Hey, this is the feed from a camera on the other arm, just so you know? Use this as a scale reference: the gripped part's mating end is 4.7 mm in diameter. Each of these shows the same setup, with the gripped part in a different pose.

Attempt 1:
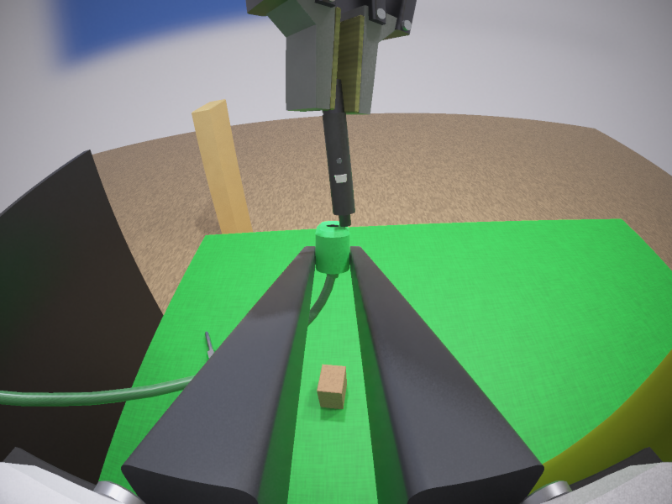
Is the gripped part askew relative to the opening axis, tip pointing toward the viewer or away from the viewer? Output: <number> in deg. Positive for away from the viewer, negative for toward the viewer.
4
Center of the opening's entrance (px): [332, 225]
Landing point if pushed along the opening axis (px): [345, 227]

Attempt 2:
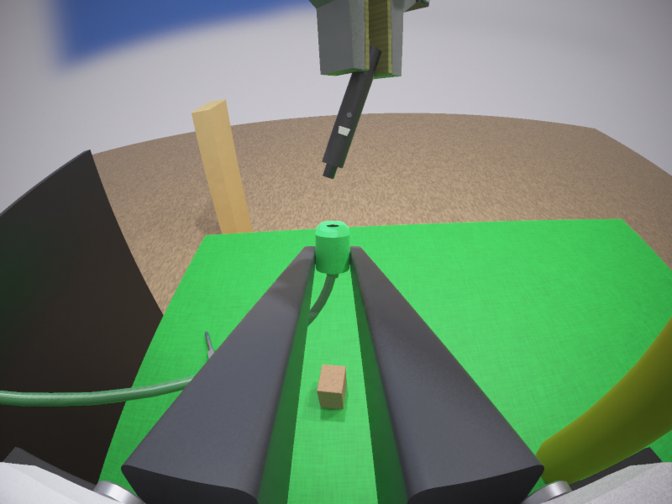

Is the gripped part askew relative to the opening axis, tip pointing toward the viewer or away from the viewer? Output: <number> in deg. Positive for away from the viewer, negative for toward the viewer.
1
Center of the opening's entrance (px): [332, 225]
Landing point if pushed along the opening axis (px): [328, 225]

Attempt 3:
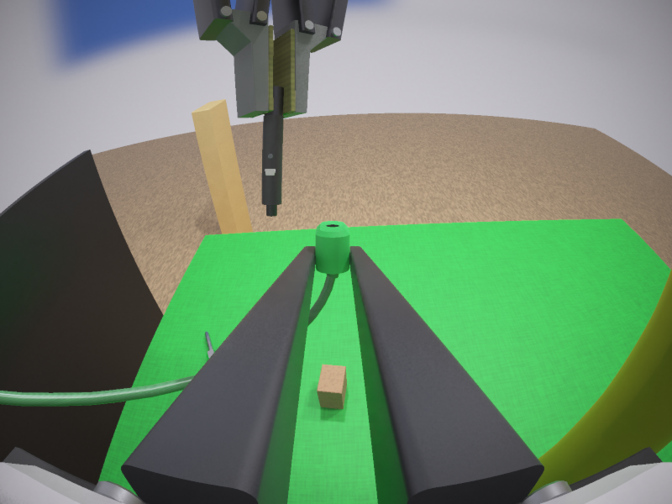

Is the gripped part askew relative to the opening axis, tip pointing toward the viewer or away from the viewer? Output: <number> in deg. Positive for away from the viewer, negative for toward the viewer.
-1
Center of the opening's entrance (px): [332, 225]
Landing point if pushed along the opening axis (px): [271, 221]
